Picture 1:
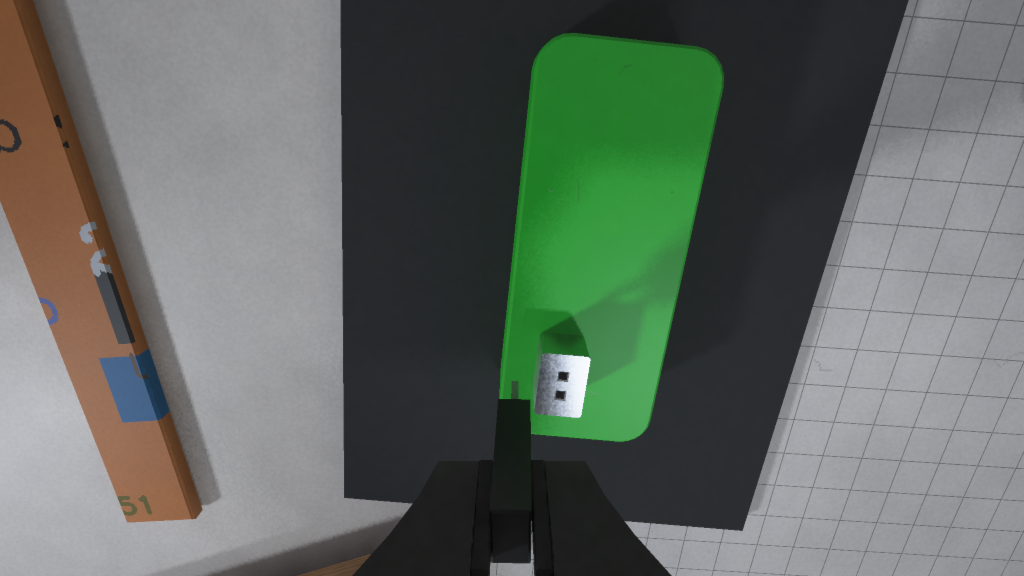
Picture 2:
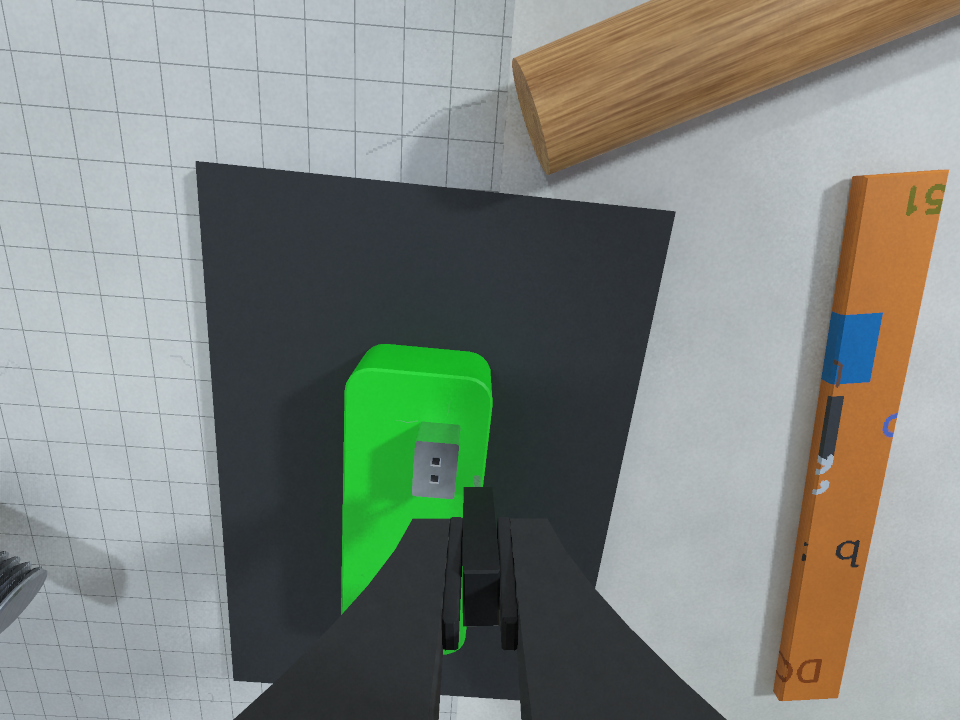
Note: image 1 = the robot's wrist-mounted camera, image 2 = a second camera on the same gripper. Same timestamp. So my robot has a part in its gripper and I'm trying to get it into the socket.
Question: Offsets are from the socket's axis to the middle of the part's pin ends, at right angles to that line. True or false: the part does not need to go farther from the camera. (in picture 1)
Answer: False
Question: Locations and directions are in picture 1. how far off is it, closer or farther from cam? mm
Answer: closer, 1.6 mm
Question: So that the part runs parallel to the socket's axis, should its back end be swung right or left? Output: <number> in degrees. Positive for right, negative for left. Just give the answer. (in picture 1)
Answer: 1
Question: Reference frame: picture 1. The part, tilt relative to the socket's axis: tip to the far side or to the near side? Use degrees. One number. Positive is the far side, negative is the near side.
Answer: -4
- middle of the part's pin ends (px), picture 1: [515, 393]
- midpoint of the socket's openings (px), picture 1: [561, 386]
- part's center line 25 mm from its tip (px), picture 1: [511, 523]
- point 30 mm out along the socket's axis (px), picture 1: [583, 526]
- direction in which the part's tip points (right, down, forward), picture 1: [0.02, -0.41, 0.91]
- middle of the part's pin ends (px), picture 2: [477, 487]
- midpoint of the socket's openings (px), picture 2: [435, 470]
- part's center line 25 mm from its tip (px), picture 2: [480, 587]
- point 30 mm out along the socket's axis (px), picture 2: [415, 599]
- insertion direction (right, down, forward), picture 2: [0.00, -0.32, 0.95]
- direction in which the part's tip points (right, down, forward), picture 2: [-0.02, -0.26, 0.97]
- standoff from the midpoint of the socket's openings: 3.9 mm
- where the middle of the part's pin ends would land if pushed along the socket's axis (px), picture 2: [477, 475]
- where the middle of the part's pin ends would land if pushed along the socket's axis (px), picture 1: [515, 380]
